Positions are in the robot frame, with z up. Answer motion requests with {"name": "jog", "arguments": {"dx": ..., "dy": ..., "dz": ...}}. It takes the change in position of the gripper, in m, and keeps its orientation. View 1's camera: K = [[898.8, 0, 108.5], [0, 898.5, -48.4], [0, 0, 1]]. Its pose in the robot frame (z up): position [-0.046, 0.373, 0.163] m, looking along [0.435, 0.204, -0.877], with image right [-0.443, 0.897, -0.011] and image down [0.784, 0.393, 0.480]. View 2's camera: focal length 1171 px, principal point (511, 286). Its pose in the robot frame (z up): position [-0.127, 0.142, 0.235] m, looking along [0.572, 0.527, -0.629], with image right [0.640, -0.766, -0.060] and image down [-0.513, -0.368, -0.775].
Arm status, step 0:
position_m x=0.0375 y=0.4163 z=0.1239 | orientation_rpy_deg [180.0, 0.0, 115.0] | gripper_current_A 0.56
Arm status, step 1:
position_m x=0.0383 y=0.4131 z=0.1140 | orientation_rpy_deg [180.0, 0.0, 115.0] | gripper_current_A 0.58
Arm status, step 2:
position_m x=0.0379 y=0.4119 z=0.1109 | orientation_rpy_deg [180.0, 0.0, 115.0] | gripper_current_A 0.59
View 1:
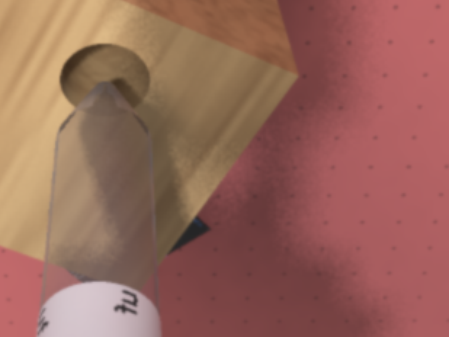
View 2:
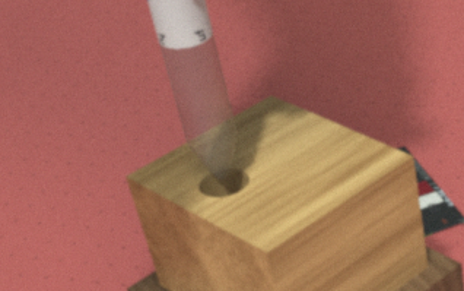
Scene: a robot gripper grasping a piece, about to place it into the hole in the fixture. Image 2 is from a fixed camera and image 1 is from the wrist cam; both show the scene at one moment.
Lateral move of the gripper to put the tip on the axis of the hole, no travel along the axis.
{"name": "jog", "arguments": {"dx": 0.0001, "dy": 0.0000, "dz": 0.0000}}

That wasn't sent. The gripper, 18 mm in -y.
{"name": "jog", "arguments": {"dx": 0.0000, "dy": -0.0180, "dz": 0.0000}}
